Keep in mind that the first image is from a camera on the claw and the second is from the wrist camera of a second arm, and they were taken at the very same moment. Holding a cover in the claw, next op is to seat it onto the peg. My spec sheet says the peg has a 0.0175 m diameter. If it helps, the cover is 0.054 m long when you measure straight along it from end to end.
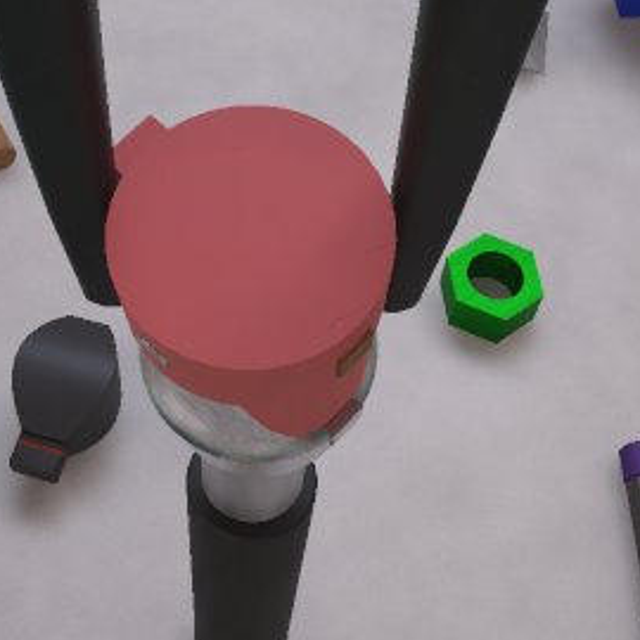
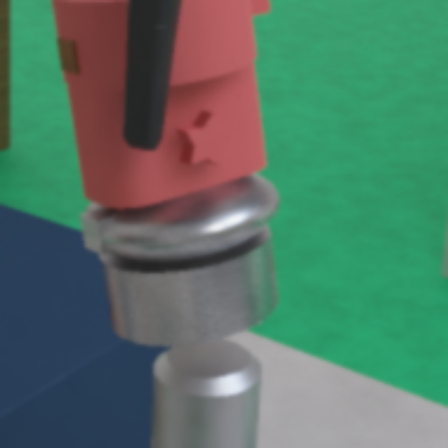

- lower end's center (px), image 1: [260, 385]
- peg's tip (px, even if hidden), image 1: [257, 394]
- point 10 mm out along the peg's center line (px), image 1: [260, 362]
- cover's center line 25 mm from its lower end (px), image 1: [256, 326]
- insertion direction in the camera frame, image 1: [-0.06, 0.40, 0.91]
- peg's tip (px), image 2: [209, 357]
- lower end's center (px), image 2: [195, 311]
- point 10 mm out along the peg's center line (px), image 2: [211, 302]
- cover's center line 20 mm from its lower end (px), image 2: [178, 193]
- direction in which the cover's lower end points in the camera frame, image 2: [0.09, 0.96, 0.27]
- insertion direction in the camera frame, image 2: [-0.09, 0.93, 0.34]
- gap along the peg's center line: 8 mm
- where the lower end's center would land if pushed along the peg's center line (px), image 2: [193, 355]
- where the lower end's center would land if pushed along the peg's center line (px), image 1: [259, 410]
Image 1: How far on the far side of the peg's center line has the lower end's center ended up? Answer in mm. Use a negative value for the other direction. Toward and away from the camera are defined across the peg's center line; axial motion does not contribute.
-3
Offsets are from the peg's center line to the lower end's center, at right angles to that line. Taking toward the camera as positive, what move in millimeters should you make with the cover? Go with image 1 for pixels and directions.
-3 mm
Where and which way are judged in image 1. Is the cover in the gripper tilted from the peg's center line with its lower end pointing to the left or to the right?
right
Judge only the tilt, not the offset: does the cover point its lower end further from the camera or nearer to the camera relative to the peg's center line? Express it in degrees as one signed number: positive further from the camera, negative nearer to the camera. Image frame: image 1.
11
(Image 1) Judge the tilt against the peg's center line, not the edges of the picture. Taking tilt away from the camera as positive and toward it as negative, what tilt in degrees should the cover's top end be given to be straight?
+11°
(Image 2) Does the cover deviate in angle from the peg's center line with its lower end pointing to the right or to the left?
right
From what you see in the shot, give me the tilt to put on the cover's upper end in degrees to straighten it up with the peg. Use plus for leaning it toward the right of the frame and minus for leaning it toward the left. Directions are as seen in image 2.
10°
